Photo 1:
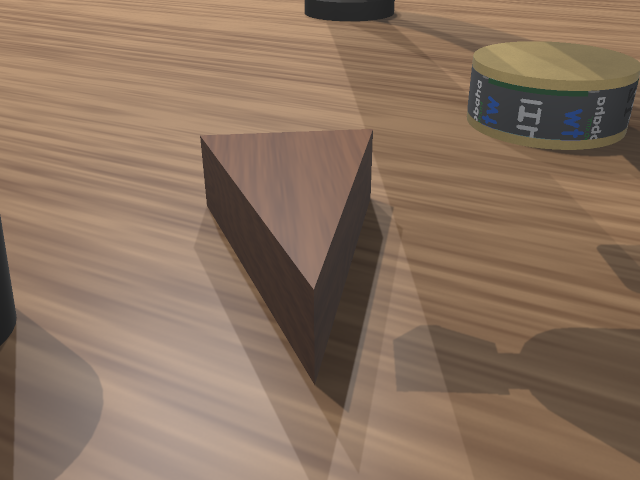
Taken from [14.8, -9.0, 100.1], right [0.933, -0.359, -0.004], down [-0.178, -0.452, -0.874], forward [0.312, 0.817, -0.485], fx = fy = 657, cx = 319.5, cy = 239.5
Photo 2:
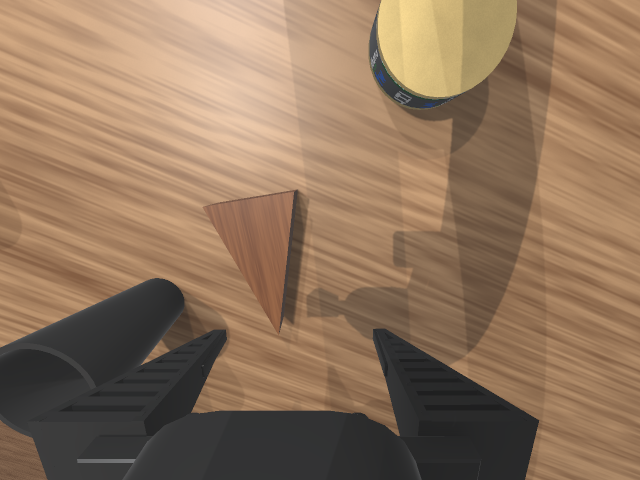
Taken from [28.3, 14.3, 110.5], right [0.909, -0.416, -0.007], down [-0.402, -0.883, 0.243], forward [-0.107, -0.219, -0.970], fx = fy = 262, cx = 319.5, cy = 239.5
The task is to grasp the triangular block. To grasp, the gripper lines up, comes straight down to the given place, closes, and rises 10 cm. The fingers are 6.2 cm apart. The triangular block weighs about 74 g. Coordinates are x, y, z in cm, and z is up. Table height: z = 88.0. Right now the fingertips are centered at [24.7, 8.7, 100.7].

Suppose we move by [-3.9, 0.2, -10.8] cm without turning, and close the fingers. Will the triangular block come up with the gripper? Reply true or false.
true

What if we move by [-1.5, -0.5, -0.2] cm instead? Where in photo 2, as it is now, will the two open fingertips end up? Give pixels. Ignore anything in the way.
[204, 352] and [344, 352]

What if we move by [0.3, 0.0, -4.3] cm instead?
[257, 289] and [363, 288]
